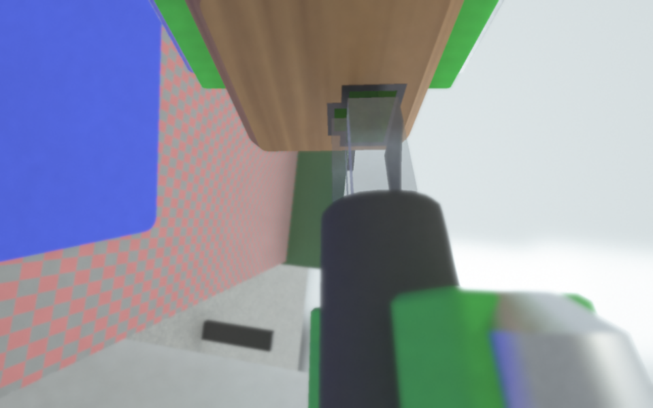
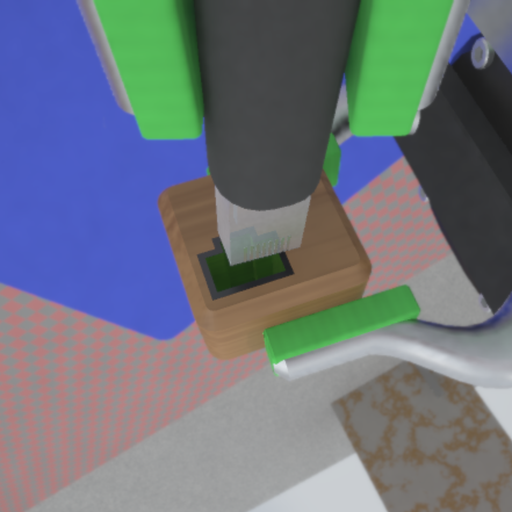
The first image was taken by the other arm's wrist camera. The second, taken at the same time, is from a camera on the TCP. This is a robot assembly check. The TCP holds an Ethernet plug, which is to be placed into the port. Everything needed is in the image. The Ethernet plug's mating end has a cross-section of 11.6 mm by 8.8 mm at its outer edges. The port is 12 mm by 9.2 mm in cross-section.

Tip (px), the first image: (368, 129)
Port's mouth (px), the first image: (368, 119)
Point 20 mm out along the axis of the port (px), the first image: (378, 233)
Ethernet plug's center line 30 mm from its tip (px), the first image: (393, 362)
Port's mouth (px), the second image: (245, 264)
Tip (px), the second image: (259, 240)
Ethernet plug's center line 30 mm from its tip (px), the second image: (271, 53)
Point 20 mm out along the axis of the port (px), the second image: (233, 179)
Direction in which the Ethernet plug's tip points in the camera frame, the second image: [-0.08, 0.39, 0.92]
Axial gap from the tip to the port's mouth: 4.5 mm
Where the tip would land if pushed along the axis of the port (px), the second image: (260, 255)
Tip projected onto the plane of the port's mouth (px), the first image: (366, 106)

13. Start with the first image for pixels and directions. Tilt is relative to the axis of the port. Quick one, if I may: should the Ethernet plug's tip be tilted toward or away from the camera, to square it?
Toward

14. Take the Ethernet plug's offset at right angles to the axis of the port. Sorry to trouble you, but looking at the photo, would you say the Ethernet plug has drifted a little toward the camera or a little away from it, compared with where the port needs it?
toward

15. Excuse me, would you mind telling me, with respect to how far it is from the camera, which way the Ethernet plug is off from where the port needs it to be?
Too near the camera
